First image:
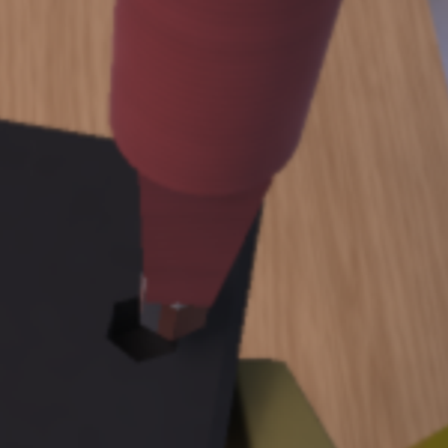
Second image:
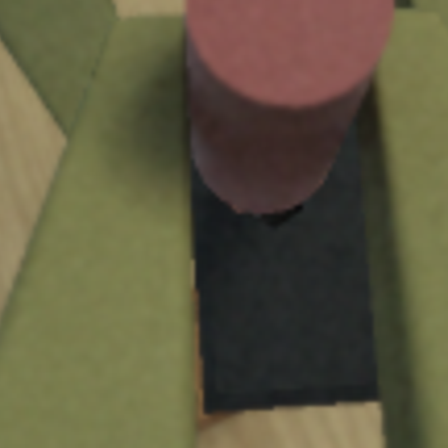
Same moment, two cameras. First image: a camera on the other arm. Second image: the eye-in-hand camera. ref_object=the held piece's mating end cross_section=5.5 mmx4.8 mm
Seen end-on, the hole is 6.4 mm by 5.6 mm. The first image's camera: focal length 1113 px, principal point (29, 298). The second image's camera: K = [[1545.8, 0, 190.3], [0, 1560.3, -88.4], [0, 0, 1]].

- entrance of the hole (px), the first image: (144, 327)
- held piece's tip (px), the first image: (171, 310)
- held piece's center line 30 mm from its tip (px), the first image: (218, 37)
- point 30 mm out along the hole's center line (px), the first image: (177, 77)
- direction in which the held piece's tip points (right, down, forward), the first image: [0.03, 0.48, 0.87]
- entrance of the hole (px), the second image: (272, 193)
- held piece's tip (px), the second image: (253, 187)
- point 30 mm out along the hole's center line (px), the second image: (288, 132)
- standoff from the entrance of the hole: 3.8 mm
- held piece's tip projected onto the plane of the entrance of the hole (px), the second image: (252, 193)
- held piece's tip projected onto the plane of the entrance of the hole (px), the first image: (167, 333)

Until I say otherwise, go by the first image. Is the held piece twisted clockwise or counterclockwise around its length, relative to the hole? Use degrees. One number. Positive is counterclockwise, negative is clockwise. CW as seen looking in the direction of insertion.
9.5

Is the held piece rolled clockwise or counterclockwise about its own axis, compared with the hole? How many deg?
counterclockwise, 9.5°

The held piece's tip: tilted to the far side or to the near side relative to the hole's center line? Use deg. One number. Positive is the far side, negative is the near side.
0.0

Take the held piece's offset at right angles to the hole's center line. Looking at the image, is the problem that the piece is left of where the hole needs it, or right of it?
It's right of it.

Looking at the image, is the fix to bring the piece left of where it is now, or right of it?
The fix is to bring it left.
